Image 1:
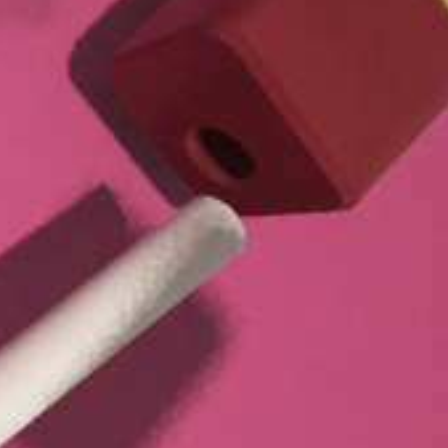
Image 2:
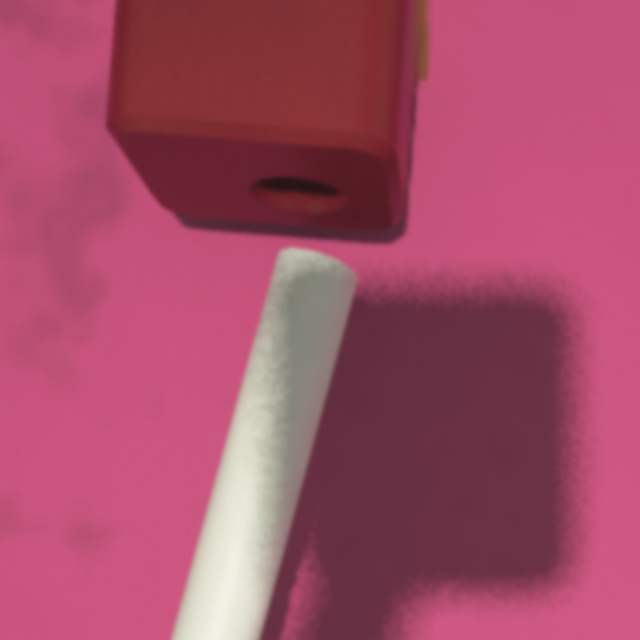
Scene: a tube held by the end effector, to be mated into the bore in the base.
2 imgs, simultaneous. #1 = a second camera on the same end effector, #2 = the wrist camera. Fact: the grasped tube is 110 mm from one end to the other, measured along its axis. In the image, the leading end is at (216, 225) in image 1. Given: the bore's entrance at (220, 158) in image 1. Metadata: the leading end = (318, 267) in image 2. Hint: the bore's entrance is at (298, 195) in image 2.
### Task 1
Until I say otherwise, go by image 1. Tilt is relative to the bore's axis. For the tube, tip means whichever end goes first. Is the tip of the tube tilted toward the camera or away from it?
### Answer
away

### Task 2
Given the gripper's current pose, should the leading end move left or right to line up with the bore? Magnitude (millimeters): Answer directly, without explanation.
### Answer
Left, 7.1 mm

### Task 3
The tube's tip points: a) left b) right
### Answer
b

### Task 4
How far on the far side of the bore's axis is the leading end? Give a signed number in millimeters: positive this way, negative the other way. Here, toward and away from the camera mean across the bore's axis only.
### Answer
-4.5

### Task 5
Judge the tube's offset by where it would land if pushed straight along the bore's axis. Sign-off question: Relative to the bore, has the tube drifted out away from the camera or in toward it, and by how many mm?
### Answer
In toward the camera, 4.5 mm

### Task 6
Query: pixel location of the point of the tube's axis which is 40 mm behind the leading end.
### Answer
(33, 370)

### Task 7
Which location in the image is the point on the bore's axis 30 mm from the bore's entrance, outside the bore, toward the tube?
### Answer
(102, 281)

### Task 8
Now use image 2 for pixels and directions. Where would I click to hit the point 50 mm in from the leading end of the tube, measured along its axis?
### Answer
(221, 617)

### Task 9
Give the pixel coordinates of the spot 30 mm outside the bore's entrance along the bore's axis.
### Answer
(281, 403)

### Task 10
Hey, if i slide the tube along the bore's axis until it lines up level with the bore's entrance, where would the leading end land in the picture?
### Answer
(325, 180)

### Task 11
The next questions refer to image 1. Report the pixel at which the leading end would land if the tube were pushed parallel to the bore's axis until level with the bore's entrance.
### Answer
(264, 174)
